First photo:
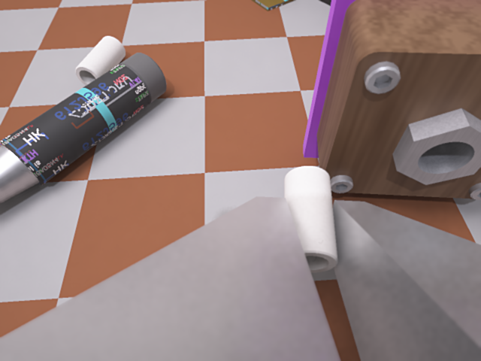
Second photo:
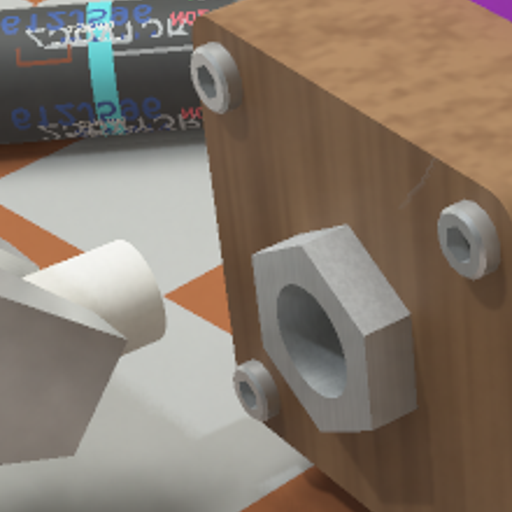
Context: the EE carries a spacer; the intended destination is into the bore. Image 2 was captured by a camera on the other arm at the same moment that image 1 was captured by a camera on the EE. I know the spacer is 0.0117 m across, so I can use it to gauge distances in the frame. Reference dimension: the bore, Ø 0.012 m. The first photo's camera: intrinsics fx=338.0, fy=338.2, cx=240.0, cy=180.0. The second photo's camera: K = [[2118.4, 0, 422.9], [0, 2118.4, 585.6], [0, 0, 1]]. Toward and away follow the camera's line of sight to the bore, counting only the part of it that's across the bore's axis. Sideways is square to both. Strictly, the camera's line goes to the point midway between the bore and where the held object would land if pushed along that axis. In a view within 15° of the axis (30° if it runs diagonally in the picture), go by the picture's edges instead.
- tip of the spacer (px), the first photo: (306, 180)
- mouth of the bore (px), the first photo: (445, 158)
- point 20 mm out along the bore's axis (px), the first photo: (472, 233)
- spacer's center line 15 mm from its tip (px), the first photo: (309, 231)
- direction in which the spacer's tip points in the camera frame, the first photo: [0.08, -0.80, 0.59]
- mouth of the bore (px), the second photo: (311, 341)
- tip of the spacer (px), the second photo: (137, 290)
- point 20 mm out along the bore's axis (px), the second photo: (136, 422)
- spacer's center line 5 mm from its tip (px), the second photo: (98, 306)
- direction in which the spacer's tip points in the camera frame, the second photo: [0.80, -0.41, 0.43]
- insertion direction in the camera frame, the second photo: [0.80, -0.43, 0.43]
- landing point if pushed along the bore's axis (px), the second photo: (153, 283)
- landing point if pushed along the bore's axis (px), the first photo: (306, 174)

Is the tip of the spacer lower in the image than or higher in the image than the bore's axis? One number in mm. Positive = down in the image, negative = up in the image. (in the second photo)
-11.9

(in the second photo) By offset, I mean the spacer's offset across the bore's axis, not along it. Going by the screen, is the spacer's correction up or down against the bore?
The correction is down on the screen.

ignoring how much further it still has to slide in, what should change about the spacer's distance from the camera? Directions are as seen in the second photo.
make it closer

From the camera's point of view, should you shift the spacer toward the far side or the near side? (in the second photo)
The near side
